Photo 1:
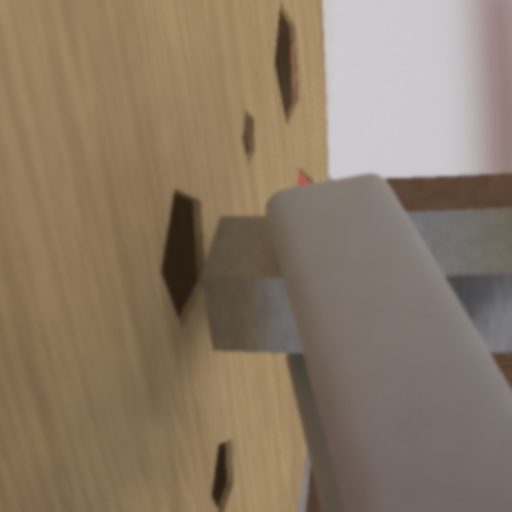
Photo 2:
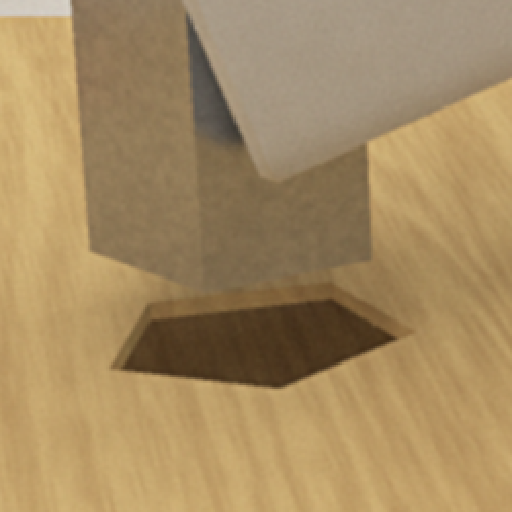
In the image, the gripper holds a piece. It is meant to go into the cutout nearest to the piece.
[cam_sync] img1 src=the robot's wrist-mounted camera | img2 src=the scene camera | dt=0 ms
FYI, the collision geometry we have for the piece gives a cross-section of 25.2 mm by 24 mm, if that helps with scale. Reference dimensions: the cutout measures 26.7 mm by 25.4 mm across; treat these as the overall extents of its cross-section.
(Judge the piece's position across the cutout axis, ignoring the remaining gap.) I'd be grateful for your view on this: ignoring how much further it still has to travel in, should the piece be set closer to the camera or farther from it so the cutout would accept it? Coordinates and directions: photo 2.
closer
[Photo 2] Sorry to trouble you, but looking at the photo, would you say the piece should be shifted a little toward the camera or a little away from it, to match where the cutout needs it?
toward
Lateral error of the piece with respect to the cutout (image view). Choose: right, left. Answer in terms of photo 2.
Left
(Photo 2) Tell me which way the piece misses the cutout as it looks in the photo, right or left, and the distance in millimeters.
Left, 0.7 millimeters
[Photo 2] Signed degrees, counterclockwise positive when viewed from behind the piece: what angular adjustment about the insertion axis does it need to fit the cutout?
+21
